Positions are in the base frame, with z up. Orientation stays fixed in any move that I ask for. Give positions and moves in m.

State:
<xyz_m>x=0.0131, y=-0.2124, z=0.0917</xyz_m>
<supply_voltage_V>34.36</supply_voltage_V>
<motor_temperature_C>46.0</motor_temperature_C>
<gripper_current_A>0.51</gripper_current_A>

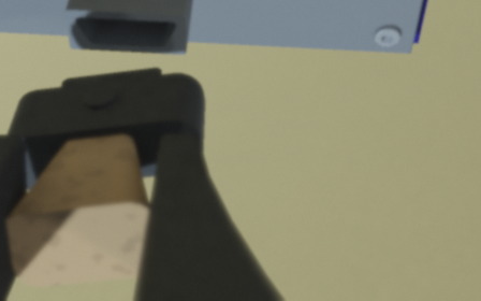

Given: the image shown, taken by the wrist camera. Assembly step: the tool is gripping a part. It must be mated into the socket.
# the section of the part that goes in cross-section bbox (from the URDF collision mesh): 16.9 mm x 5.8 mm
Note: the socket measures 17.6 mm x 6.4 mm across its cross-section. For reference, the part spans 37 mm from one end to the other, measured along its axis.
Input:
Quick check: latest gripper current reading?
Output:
0.51 A
